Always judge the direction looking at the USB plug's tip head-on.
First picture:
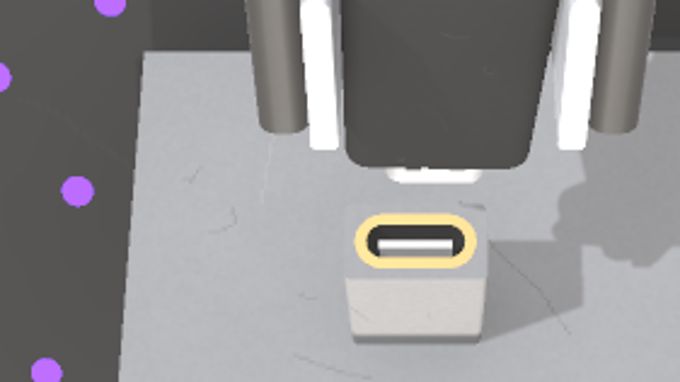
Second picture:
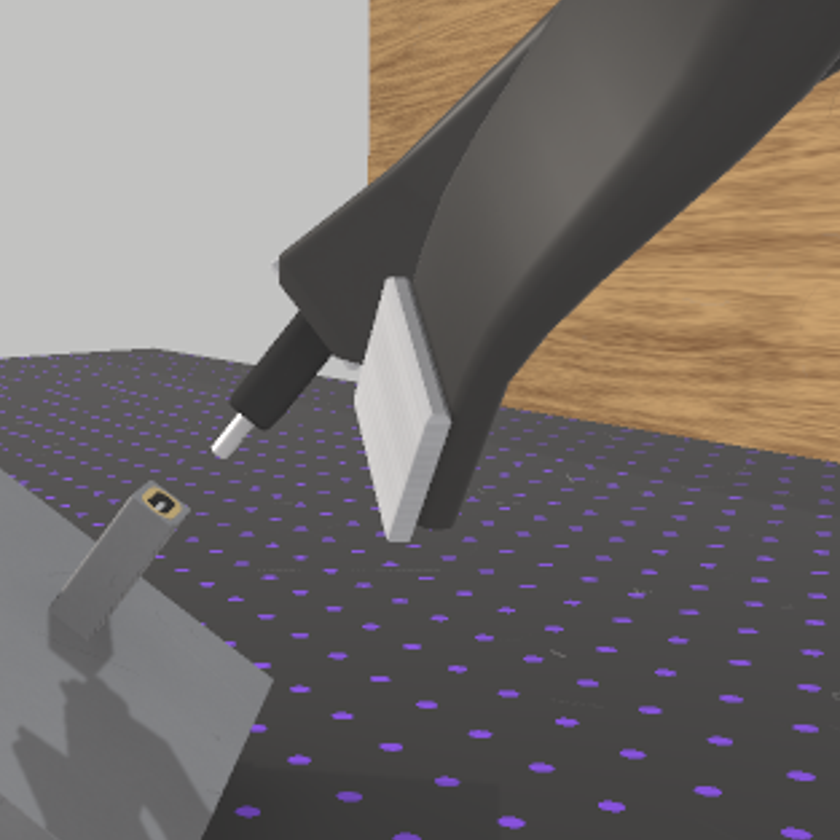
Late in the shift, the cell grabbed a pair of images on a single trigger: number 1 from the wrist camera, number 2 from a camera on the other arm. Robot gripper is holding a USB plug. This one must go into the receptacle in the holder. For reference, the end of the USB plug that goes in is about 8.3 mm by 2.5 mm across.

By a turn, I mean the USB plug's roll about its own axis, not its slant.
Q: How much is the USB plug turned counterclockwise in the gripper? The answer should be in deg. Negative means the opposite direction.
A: 0
